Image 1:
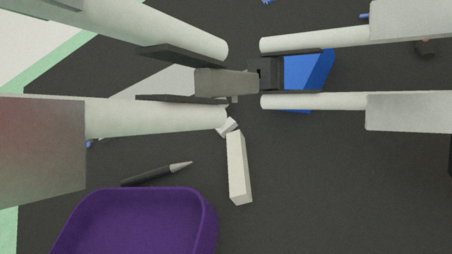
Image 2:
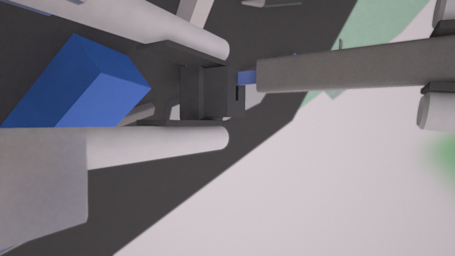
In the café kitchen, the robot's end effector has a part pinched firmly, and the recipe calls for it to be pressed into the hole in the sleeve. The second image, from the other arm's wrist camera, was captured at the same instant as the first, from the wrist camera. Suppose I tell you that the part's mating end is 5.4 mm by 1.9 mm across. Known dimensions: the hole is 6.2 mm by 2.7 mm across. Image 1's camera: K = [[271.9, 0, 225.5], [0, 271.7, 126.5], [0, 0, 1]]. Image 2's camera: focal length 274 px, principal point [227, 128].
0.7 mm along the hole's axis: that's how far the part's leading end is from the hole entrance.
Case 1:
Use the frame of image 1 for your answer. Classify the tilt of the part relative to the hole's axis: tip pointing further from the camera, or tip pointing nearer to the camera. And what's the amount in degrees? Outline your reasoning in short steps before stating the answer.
If it were straight, the part would be seen about 24° from end-on
It's seen about 18° from end-on
Its rear end leans 24 - 18 = 6° nearer to the camera, so its tip points further from the camera
Answer: Further, 6 degrees
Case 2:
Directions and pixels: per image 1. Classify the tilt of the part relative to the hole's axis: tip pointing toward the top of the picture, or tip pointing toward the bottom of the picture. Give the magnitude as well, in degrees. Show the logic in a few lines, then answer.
Tip at [257, 83]
50 mm back along its center line: [227, 83]
If it were straight, that would be at [217, 84]
The difference has a component of 1.5 px toward the top of the picture
At about 2.0 px/mm, that's 1.5 / 2.0 = 0.8 mm
Its rear end leans asin(0.8 / 50) = 1° that way, so its tip points toward the bottom of the picture
Answer: Down, 1 degree
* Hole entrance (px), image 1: [258, 73]
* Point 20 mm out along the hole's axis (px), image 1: [245, 73]
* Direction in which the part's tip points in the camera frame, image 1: [0.41, -0.15, 0.90]
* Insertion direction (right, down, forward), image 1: [0.51, -0.15, 0.85]
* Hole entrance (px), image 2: [237, 93]
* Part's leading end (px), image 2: [239, 78]
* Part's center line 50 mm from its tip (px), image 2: [371, 67]
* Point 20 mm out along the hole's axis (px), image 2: [282, 91]
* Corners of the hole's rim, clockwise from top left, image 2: [235, 85], [238, 86], [238, 100], [235, 100]
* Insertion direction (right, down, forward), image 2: [-0.87, -0.02, 0.49]
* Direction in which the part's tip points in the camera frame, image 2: [-0.82, -0.03, 0.58]
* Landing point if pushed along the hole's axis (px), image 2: [237, 78]
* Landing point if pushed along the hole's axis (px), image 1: [258, 83]
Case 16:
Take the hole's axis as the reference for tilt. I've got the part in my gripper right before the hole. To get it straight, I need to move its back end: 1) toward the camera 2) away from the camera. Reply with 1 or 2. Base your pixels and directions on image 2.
2
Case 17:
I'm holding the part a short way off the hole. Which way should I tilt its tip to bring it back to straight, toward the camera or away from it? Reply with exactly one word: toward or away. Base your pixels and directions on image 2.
toward
